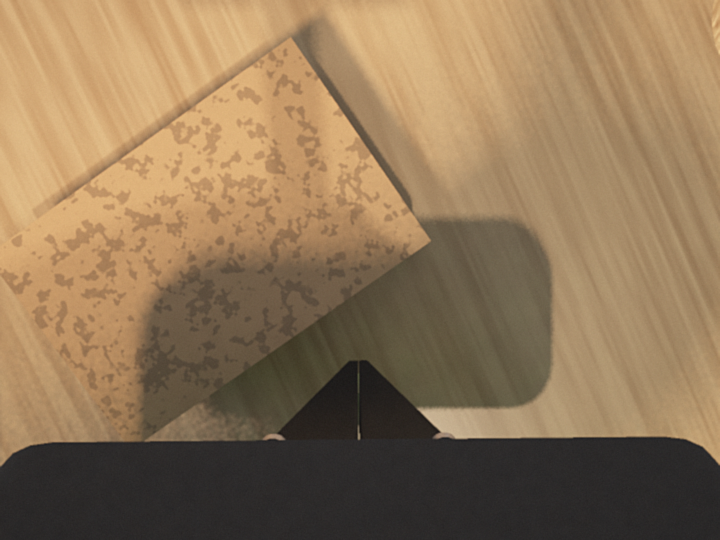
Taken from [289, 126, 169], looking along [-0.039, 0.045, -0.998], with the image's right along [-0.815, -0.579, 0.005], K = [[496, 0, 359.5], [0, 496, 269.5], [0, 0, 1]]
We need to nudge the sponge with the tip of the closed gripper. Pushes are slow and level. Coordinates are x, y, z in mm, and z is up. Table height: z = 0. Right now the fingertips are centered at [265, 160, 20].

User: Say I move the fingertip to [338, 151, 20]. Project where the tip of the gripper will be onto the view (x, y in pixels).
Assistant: [175, 213]

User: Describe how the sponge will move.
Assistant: It slides along with almost no turn.
